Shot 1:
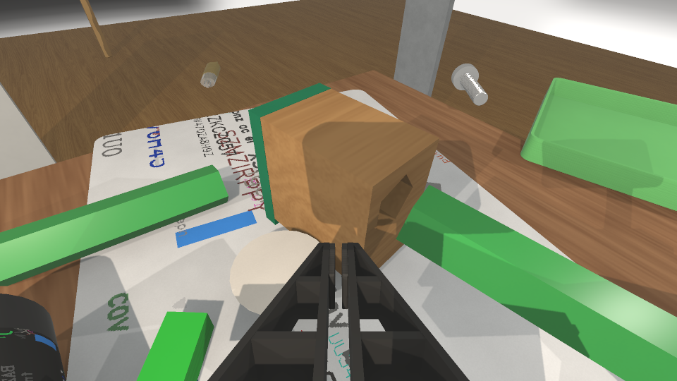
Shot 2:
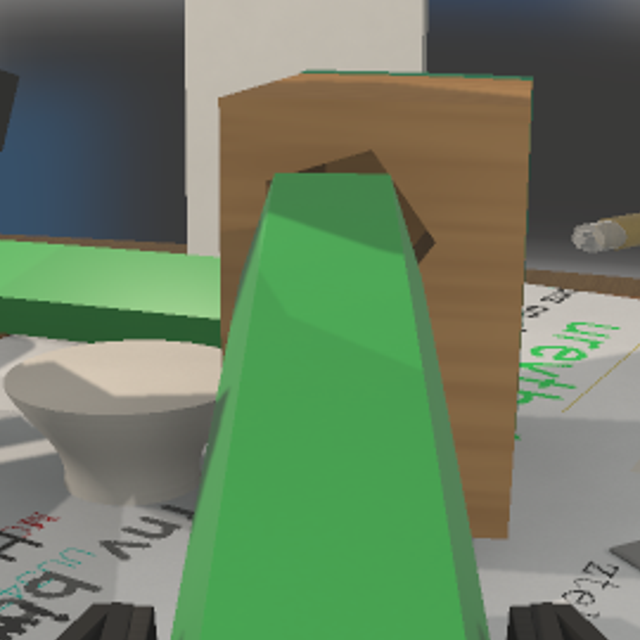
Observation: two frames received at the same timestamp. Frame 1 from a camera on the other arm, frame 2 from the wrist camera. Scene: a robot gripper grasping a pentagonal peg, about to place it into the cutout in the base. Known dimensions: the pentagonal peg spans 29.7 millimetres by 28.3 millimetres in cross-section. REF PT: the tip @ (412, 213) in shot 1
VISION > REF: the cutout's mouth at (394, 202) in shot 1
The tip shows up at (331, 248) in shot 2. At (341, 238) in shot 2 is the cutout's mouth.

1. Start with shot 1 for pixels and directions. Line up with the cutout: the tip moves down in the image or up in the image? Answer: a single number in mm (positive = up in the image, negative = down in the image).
-0.2

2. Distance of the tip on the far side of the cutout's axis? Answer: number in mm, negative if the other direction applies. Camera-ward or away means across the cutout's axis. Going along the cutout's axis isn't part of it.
-0.2

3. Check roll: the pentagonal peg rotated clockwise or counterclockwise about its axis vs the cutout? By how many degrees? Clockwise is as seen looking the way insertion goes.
Clockwise, 18.6°

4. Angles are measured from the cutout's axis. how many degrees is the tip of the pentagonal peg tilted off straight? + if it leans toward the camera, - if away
+11.6°

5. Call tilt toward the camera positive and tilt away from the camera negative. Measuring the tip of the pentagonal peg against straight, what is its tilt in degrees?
+11.6°
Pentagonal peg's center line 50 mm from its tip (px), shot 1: (516, 273)
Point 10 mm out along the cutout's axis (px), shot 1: (411, 213)
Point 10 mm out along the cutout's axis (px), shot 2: (331, 249)
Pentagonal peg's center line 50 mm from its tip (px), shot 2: (331, 374)
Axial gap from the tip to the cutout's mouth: 10.4 mm
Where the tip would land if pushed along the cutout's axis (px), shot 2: (341, 236)
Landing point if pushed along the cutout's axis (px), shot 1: (395, 202)
